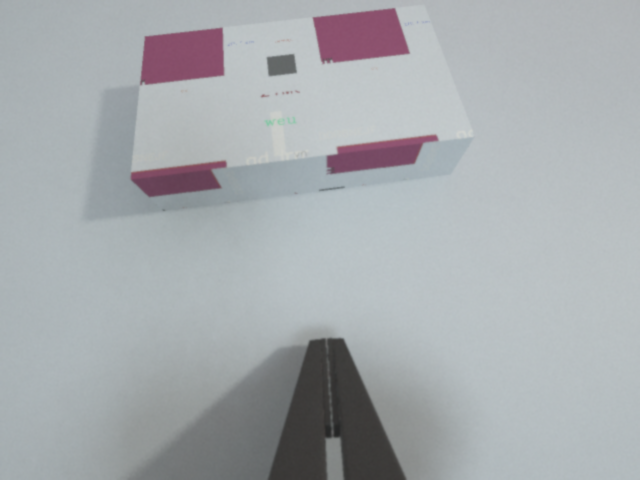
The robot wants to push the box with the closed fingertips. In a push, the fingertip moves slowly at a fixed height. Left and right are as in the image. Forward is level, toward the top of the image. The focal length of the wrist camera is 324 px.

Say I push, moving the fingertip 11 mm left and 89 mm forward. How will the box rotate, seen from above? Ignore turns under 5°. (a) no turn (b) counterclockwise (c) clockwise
a
